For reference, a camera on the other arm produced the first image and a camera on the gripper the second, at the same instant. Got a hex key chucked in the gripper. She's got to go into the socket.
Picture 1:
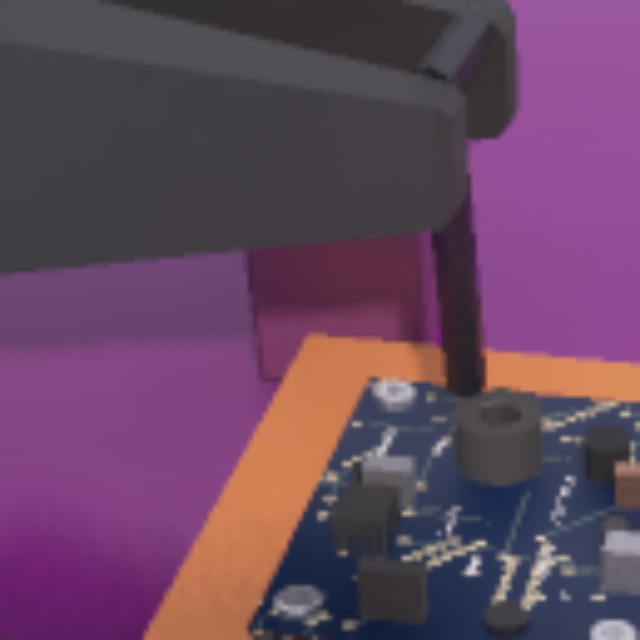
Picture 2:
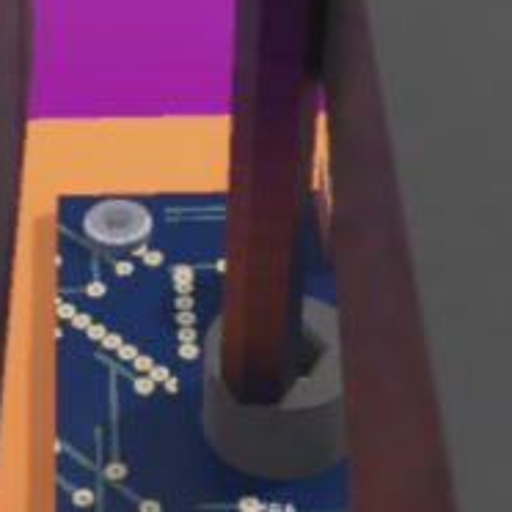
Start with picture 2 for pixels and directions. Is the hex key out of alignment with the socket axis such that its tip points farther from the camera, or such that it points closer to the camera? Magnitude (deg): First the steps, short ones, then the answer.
Tip at (258, 382)
30 mm back along its center line: (276, 76)
If it were straight, that would be at (275, 64)
The difference has a component of 11.1 px closer to the camera
At about 9.21 px/mm, that's 11.1 / 9.21 = 1.2 mm
Its back end leans asin(1.2 / 30) = 2° that way, so its tip points farther from the camera
So: farther, 2°
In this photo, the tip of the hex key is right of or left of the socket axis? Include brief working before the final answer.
Tip at (258, 382), socket at (284, 349)
Gap along the axis ≈ 1.7 mm
Pushed straight in, it lands at (257, 398)
Its miss has a component of 23.8 px left
Scale that way ≈ 13.07 px/mm
Offset = 23.8 / 13.07 = 1.8 mm
So: left
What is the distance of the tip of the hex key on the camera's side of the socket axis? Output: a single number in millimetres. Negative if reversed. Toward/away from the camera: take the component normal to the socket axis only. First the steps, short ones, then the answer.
Picture 2: tip at (258, 382), socket at (284, 349)
Picture 1: tip at (467, 388), socket at (498, 412)
Let g be the gap along the axis, d the offset away from picture 2's camera, and s the offset to the right in picture 2
s ≈ -1.8 mm
In picture 2 it looks -2.6 mm out along the axis: 0.7 g + 0.71 d + 0.01 s = -2.6
In picture 1 it looks 3.4 mm out along the axis: 0.84 g - 0.19 d - 0.51 s = 3.4
Solving: g = 1.7 mm, d = -5.4 mm
So: 5.4
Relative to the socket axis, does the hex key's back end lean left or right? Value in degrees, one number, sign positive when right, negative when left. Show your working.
Tip at (258, 382)
30 mm back along its center line: (276, 76)
If it were straight, that would be at (275, 64)
The difference has a component of 2.4 px right
At about 15.35 px/mm, that's 2.4 / 15.35 = 0.2 mm
Its back end leans asin(0.2 / 30) = 0° that way
So: 0
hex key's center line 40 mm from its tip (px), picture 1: (442, 119)
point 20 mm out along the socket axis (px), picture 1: (494, 284)
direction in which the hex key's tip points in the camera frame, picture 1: [0.07, 0.76, 0.65]
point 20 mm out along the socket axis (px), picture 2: (296, 152)
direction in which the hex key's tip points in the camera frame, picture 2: [-0.02, 0.78, 0.62]
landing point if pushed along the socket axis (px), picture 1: (467, 399)
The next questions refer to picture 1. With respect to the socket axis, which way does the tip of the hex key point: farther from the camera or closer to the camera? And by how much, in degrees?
closer, 1°
